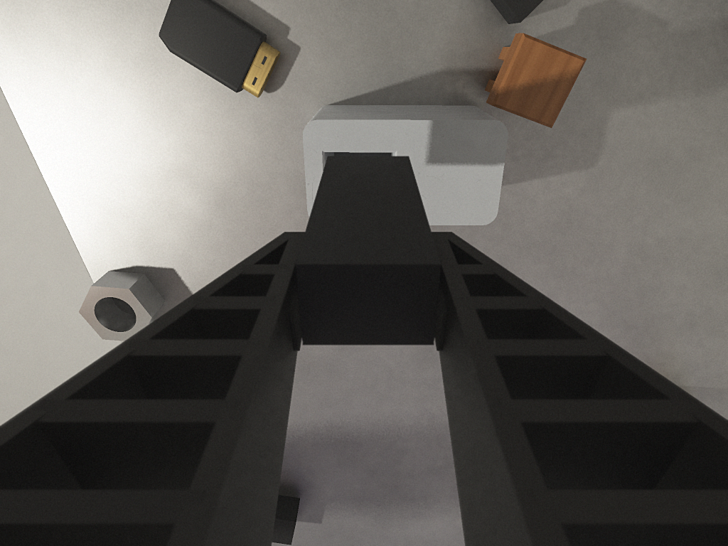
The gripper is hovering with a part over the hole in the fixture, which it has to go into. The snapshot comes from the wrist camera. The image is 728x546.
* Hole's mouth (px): [359, 177]
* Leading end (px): [368, 183]
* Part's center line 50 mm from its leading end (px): [368, 253]
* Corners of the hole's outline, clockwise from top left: [324, 152], [394, 152], [393, 201], [326, 201]
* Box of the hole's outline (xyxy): [324, 152, 394, 201]
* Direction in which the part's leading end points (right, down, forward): [0.00, -0.49, 0.87]
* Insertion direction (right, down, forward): [0.01, -0.45, 0.89]

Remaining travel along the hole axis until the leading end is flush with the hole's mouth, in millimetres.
Hard to tell when looking along the axis: probably 25 to 43 mm. A look from the side would settle it.
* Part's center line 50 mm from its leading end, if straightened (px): [365, 244]
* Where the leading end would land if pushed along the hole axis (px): [369, 163]

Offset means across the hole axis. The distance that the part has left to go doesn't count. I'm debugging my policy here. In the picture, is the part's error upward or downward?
Upward

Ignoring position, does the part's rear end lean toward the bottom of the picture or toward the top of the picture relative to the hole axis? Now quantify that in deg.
Down, 2°

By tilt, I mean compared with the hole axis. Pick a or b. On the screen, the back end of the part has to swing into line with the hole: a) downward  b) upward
b
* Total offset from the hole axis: 6.4 mm
